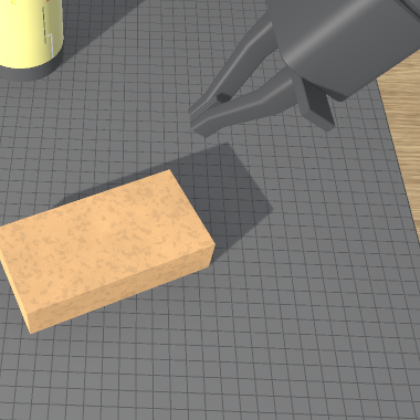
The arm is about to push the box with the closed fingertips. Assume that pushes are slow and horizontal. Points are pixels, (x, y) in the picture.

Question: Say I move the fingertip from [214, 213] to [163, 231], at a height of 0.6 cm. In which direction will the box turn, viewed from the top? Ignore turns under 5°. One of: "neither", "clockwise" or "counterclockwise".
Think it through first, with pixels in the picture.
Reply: In the picture, it goes mostly left.
The center of mass is at [102, 248]. Projected to the push's height, it's at [102, 255].
The push's line passes through the center of mass.
Pushing left, through the center of mass, slides it with almost no turn.
Answer: neither
